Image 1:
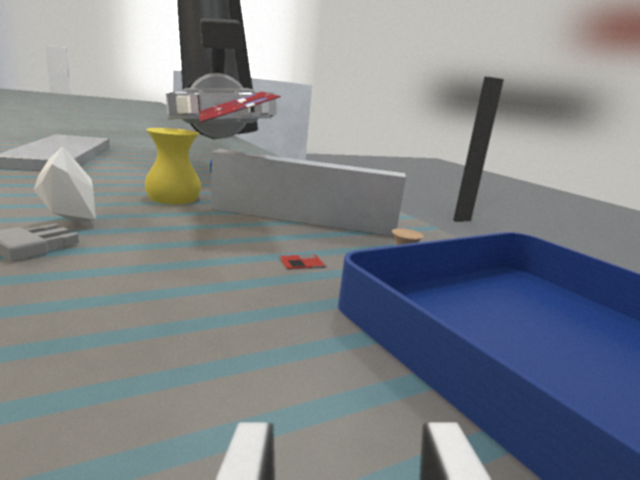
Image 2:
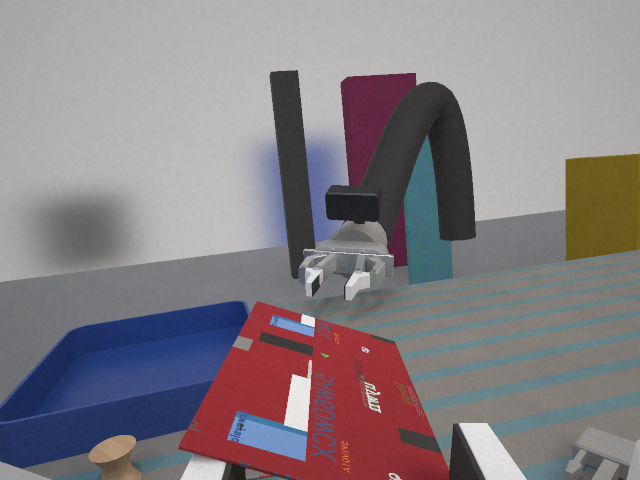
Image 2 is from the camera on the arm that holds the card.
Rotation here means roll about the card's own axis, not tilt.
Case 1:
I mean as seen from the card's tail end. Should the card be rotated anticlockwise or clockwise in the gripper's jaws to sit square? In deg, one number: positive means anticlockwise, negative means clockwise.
+17
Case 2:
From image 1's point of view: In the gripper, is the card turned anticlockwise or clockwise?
anticlockwise
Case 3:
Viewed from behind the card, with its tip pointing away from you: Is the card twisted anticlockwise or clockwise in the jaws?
clockwise
